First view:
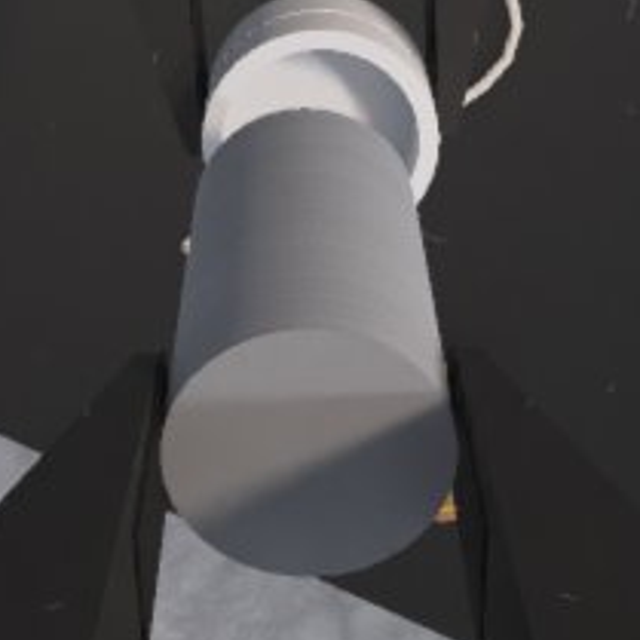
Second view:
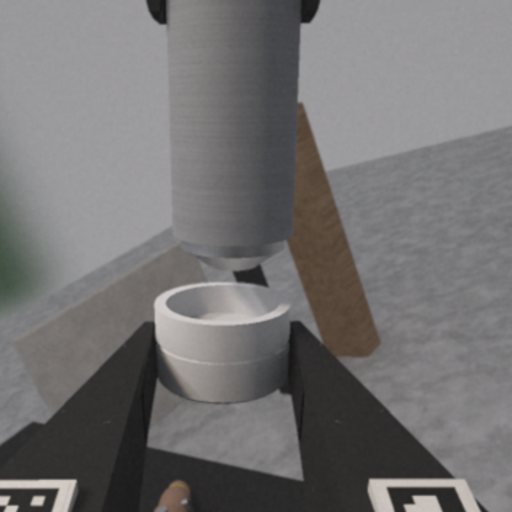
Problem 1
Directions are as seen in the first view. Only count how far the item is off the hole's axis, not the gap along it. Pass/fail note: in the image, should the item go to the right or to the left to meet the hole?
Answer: To the right
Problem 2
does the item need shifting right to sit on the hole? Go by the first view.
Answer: yes
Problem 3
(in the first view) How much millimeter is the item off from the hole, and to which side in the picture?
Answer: 2.9 mm to the left
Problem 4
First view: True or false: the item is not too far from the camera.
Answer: False
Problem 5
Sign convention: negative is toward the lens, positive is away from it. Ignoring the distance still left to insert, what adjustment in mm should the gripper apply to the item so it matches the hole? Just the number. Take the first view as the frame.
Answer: -3.3
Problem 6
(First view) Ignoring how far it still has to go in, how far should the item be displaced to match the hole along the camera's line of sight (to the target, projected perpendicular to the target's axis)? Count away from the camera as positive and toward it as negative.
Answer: -3.3 mm
